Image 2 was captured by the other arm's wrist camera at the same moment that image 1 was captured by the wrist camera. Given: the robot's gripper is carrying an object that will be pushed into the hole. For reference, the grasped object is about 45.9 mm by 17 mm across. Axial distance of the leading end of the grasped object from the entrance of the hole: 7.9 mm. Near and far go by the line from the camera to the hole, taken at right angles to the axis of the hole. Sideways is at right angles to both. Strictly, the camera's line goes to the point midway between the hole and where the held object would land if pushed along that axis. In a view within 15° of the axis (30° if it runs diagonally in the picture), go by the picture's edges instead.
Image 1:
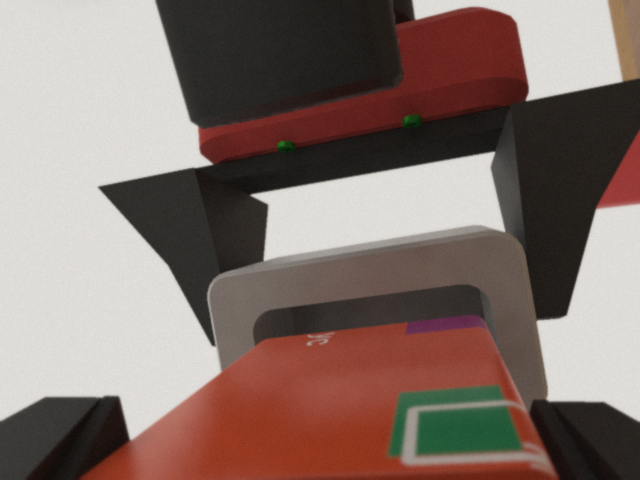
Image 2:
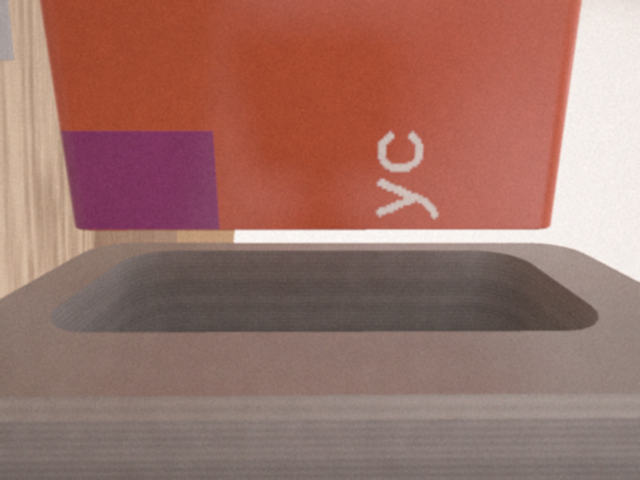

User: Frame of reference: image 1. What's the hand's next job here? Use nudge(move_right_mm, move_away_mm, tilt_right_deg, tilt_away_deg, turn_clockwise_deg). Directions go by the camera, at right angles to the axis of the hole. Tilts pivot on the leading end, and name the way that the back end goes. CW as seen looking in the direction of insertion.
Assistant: nudge(-1.6, -0.3, 0, 0, 0)
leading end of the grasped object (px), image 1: (370, 369)
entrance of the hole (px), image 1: (369, 351)
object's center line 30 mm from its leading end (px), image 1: (339, 449)
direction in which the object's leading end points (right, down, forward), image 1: [0.23, -0.05, 0.97]
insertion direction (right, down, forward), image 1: [0.23, -0.05, 0.97]
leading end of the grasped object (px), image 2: (316, 211)
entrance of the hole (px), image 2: (326, 281)
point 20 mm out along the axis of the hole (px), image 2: (327, 97)
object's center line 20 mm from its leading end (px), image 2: (315, 14)
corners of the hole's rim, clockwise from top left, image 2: (20, 332), (136, 250), (513, 250), (627, 330)
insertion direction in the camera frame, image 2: [-0.01, 0.97, 0.26]
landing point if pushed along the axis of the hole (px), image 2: (316, 278)
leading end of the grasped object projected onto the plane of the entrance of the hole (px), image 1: (376, 356)
